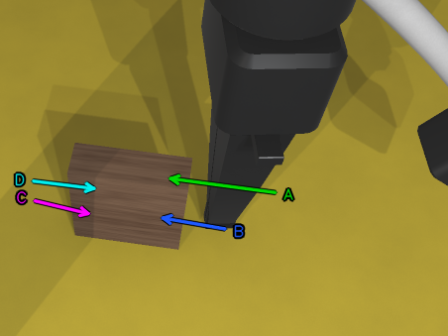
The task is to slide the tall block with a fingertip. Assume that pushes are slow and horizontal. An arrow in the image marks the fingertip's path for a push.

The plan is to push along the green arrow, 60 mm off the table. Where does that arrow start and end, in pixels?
From (275, 192) to (170, 178)

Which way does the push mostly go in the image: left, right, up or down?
left

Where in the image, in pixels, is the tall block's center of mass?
(129, 199)

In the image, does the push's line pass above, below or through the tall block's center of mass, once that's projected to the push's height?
Through it

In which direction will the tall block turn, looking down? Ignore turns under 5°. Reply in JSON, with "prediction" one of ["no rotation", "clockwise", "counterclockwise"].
{"prediction": "no rotation"}
